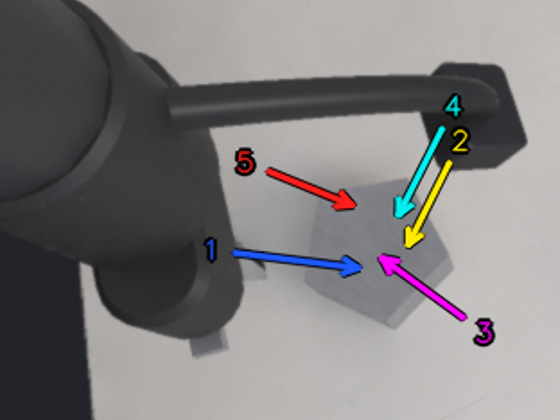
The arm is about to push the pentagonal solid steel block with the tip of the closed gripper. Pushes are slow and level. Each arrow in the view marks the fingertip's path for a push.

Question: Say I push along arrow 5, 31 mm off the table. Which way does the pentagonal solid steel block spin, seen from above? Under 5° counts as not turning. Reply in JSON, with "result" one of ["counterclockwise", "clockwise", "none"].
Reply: {"result": "clockwise"}
